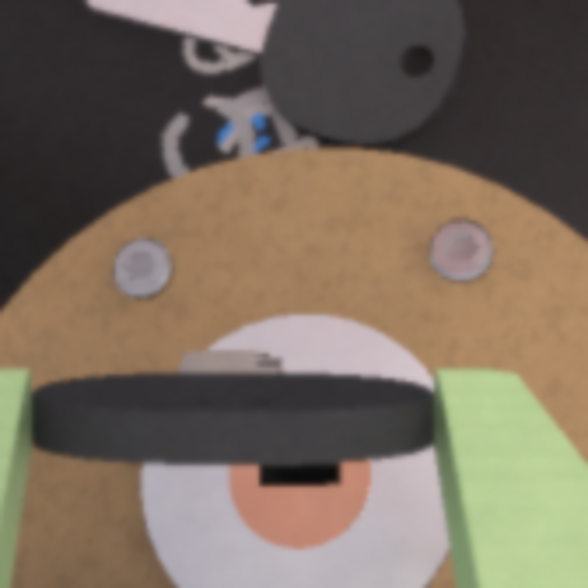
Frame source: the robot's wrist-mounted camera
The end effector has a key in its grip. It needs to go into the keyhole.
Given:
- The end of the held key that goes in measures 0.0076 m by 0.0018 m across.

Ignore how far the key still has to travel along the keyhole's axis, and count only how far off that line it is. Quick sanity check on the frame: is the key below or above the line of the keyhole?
Above

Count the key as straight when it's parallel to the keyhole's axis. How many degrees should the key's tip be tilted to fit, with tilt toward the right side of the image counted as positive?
14°

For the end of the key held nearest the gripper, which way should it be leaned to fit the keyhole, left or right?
left

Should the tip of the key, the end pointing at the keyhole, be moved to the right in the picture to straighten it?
Yes

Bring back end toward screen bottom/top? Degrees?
Toward screen top, 17°
